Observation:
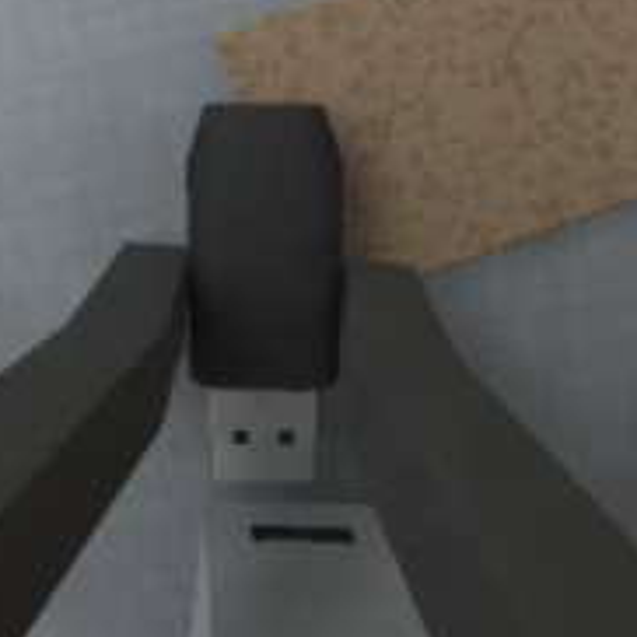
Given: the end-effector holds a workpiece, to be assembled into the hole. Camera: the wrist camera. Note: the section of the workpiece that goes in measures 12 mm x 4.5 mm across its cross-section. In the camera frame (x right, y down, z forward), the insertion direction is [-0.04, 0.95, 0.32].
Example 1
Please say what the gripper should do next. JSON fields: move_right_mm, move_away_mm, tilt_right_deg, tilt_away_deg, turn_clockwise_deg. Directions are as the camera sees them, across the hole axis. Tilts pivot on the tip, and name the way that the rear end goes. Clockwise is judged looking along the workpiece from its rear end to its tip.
{"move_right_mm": 5.2, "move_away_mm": -1.1, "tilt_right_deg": 3, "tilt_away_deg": 0, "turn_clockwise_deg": -5}
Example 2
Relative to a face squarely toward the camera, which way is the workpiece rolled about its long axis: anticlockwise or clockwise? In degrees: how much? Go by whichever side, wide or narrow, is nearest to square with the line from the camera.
1° clockwise
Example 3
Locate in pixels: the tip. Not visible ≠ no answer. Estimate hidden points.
(263, 475)
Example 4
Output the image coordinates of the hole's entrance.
(302, 534)
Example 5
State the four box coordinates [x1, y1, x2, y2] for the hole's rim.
[249, 524, 356, 544]
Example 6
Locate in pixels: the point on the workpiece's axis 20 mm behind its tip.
(264, 313)
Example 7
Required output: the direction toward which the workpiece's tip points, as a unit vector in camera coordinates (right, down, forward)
[0.02, 0.95, 0.32]
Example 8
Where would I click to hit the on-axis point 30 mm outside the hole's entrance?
(321, 291)
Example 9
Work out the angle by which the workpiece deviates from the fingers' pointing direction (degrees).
94
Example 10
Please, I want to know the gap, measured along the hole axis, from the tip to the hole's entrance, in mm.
7
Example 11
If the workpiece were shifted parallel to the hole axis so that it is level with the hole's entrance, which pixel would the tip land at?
(260, 527)
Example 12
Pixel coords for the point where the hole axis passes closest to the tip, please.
(307, 482)
